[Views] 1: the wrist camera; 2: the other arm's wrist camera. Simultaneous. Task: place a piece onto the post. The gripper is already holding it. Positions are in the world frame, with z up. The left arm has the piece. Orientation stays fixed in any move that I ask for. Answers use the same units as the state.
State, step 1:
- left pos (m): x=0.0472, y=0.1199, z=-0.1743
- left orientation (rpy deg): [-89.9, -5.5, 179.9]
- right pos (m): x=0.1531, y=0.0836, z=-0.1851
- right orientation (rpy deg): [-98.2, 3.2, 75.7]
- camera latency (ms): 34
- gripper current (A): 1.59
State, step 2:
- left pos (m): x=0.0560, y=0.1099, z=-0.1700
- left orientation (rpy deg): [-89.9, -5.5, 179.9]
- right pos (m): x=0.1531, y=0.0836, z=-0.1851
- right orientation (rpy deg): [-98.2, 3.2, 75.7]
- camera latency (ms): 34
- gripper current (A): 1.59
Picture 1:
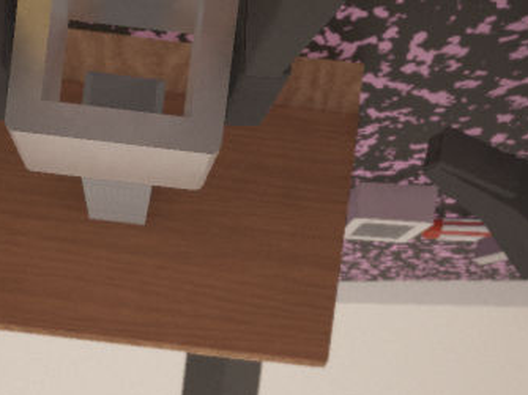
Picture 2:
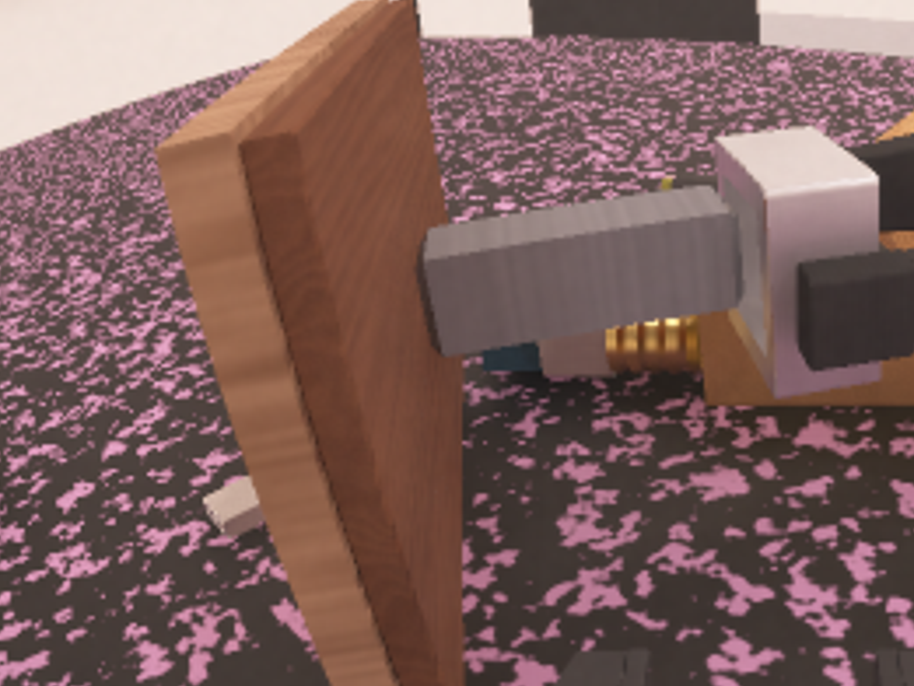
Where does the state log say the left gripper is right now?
x=0.0560, y=0.1099, z=-0.1700
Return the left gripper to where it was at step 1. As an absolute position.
x=0.0472, y=0.1199, z=-0.1743
